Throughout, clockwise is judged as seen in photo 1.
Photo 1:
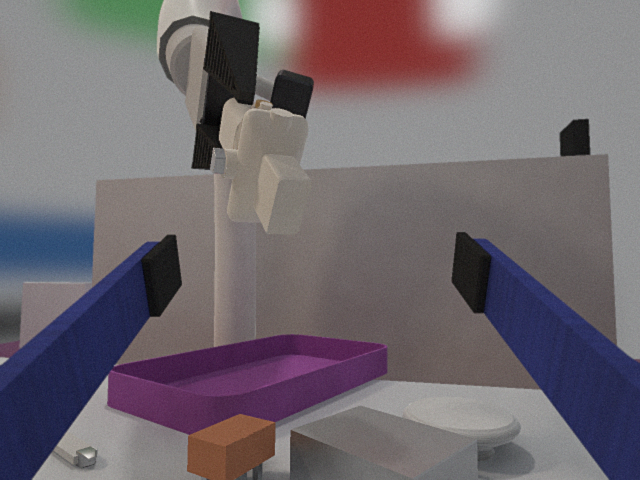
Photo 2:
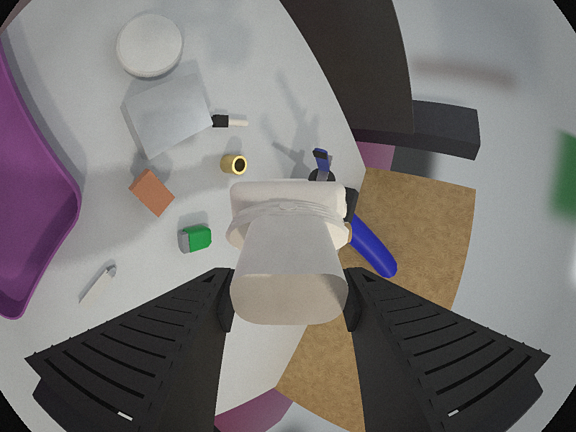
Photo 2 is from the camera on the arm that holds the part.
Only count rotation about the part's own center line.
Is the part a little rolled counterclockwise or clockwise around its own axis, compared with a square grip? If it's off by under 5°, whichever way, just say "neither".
neither
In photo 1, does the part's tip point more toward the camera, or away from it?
toward
